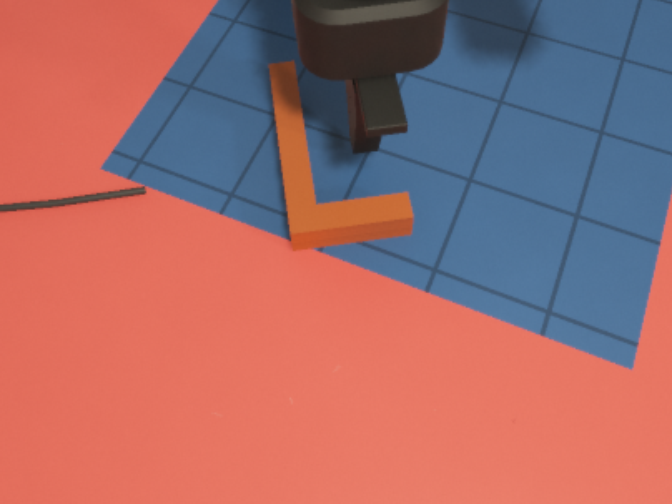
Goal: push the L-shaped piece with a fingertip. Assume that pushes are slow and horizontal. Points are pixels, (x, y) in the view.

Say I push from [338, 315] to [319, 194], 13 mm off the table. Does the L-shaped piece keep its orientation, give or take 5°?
Yes.
